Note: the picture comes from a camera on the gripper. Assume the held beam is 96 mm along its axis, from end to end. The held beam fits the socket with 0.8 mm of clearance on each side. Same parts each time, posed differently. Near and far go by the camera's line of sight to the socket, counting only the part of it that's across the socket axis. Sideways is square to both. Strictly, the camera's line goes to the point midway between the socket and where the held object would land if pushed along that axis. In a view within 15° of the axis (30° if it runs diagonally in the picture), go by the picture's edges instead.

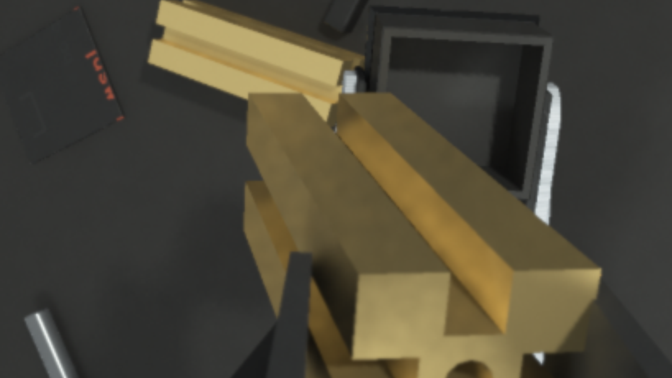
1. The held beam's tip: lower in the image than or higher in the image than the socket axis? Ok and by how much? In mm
Lower, 9.1 mm
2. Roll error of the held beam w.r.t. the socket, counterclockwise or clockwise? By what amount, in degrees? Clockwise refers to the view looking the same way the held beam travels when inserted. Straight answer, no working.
Counterclockwise, 1°
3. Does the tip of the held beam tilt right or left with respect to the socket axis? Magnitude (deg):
Left, 11°
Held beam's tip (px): (316, 162)
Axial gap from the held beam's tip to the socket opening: 5.9 mm

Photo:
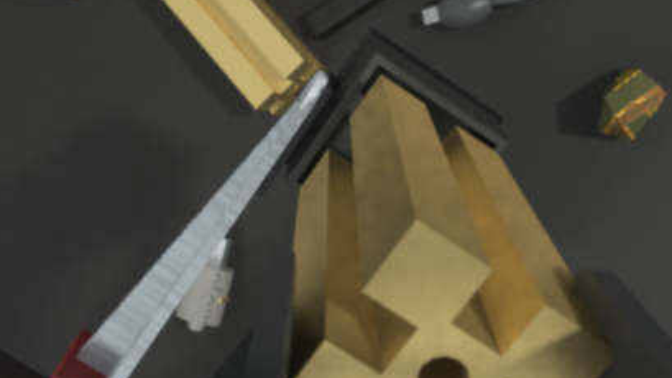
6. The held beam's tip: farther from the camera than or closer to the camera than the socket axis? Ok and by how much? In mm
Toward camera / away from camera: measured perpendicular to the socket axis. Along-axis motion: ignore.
Closer, 0.6 mm
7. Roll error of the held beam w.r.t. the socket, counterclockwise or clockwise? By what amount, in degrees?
0°
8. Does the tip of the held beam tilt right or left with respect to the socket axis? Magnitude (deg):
0°
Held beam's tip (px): (397, 171)
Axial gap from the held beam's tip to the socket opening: 8.9 mm

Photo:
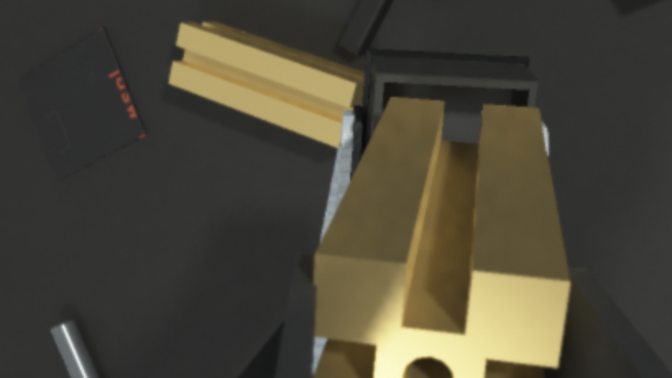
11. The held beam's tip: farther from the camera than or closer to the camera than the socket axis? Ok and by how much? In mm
0.0 mm
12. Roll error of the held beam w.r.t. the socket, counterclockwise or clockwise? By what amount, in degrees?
Counterclockwise, 1°
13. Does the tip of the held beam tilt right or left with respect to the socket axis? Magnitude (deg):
Right, 8°
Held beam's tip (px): (456, 172)
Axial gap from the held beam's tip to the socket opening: 14.2 mm

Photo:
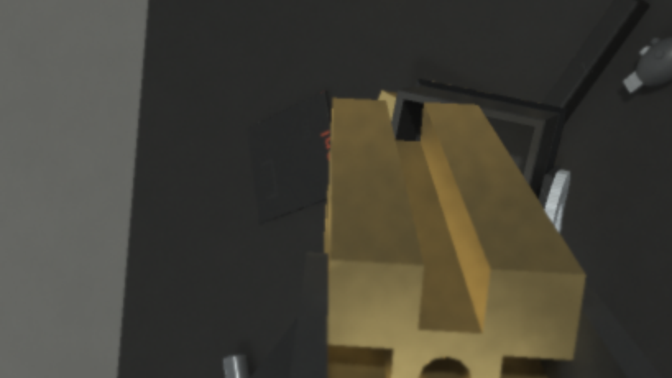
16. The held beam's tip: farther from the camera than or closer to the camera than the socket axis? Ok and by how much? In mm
Farther, 2.0 mm
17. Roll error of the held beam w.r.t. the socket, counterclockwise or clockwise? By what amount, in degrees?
Counterclockwise, 6°
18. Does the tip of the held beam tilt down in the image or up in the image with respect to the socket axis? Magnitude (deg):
Up, 16°
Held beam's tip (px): (399, 170)
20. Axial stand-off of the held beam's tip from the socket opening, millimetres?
Unclear when looking along the axis: about 22 to 48 mm. A side view would settle it.

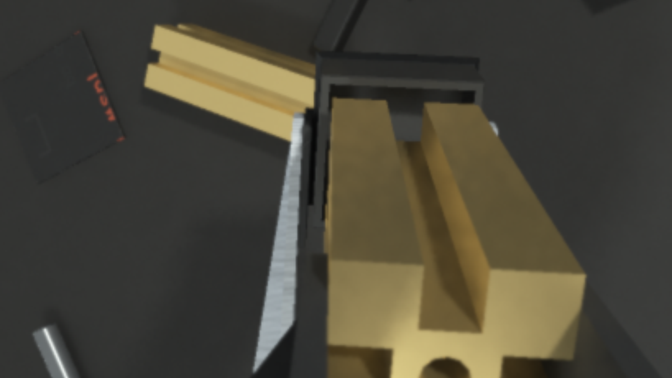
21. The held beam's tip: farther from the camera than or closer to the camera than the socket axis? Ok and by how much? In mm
0.0 mm
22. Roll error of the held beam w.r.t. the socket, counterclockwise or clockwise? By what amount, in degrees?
0°
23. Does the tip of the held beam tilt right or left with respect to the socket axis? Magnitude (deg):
0°
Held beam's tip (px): (399, 170)
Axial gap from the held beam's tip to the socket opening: 11.0 mm
